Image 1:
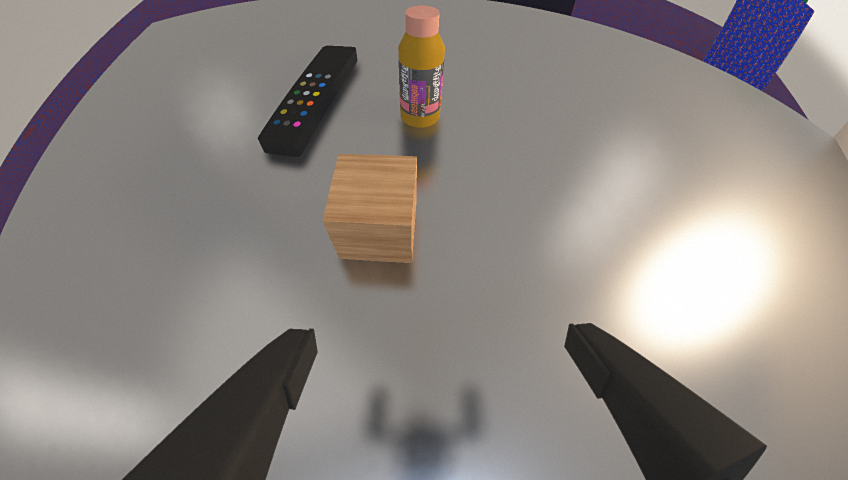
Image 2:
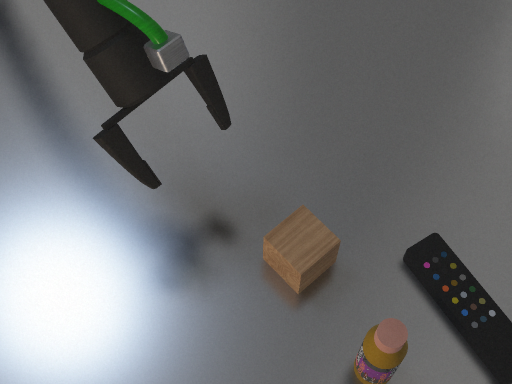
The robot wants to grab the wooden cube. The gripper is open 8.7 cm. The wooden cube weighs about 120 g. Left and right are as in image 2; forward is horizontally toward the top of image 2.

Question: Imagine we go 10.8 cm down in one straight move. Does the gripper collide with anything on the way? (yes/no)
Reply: no
